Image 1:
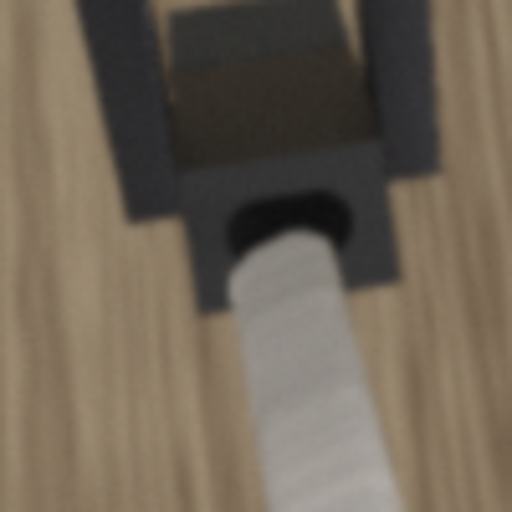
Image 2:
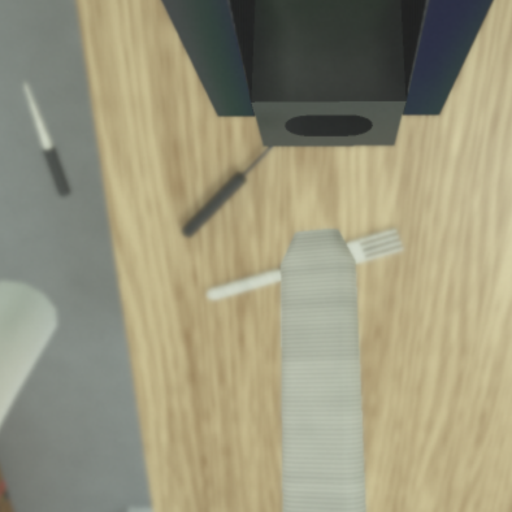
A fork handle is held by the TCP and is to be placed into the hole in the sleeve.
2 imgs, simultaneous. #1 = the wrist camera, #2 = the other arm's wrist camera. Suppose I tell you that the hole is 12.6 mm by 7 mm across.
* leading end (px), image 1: [277, 253]
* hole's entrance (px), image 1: [289, 228]
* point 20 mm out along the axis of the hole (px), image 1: [302, 300]
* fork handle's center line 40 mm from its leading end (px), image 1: [321, 452]
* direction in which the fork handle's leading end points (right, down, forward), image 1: [-0.13, -0.21, 0.97]
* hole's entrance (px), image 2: [328, 126]
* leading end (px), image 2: [316, 231]
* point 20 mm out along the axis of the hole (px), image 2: [329, 263]
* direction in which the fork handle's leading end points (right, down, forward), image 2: [-0.03, -0.96, 0.26]
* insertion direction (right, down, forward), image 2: [0.00, -0.95, 0.32]
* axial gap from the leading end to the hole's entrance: 0.017 m
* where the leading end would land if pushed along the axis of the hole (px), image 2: [316, 114]
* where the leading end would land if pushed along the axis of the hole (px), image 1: [268, 196]

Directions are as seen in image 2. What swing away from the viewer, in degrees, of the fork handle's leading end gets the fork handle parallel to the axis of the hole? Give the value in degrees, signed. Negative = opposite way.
4

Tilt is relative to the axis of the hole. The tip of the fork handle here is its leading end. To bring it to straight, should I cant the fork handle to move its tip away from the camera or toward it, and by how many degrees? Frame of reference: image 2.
Tip away from the camera, 4°

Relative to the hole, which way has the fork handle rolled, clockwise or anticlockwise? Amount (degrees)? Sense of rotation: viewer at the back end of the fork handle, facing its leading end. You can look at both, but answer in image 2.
anticlockwise, 18°

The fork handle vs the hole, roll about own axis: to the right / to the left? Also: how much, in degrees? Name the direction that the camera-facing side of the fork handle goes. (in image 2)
left, 18°

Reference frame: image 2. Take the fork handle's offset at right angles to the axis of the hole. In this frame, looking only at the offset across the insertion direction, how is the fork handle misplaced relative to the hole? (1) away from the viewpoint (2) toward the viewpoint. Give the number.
2

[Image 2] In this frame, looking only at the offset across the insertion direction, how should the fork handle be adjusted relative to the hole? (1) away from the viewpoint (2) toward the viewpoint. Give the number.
1

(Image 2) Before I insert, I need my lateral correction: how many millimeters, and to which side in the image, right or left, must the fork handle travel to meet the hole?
2 mm, right

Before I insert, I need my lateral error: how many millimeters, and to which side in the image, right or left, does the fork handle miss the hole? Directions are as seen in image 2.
2 mm, left

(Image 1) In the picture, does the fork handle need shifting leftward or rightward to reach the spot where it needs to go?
It needs shifting rightward.

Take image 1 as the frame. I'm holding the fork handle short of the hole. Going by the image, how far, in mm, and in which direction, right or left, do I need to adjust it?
2 mm, right
